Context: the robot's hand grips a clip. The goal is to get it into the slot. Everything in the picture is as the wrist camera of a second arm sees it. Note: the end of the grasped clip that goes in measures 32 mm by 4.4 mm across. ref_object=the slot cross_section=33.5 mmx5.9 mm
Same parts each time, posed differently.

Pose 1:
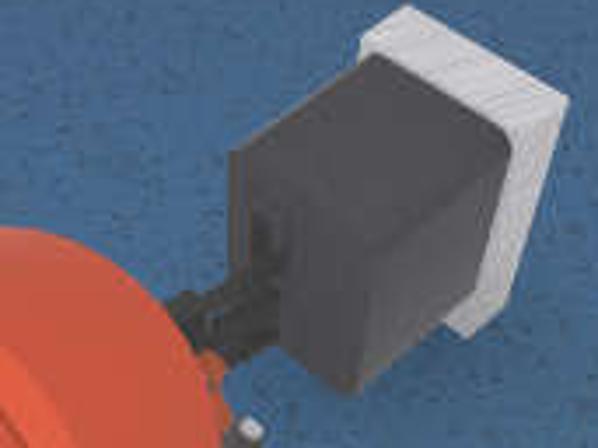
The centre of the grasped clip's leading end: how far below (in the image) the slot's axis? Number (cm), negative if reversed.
0.75
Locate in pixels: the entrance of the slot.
[260, 268]
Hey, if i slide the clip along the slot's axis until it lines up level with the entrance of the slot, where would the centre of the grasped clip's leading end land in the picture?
[278, 296]

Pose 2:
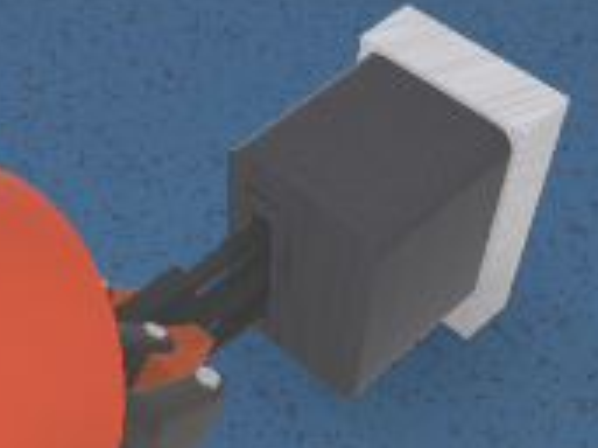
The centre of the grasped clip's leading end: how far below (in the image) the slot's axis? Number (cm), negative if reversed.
0.00
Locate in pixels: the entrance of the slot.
[260, 268]
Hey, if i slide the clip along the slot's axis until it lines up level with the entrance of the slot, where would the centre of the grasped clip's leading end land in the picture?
[260, 268]

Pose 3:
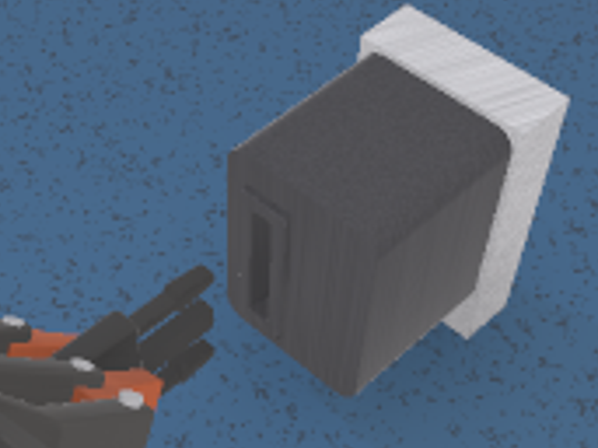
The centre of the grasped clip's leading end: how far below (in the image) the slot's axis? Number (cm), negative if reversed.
0.05
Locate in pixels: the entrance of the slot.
[260, 268]
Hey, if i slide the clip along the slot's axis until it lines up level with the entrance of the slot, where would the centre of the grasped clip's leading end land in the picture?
[262, 269]

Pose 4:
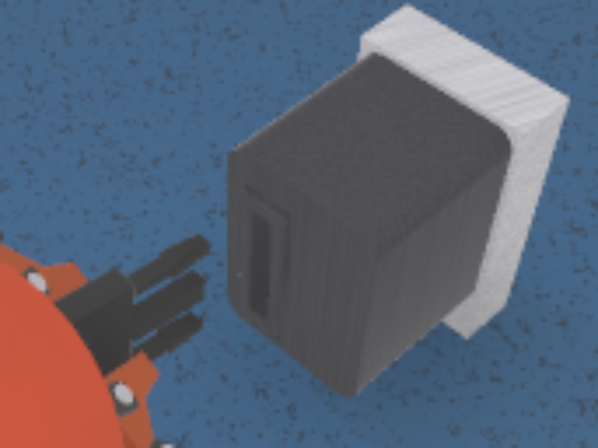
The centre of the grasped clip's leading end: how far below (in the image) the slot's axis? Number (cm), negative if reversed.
-0.55
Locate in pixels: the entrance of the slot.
[260, 268]
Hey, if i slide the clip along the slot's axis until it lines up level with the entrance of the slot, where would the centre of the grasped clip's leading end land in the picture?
[235, 257]

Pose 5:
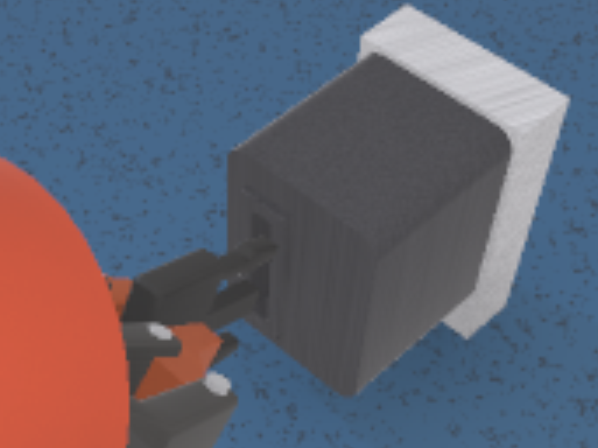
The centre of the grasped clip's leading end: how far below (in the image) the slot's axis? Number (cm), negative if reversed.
0.32
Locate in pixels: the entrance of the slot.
[260, 268]
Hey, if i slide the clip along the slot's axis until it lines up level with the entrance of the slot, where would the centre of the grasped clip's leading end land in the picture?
[276, 274]
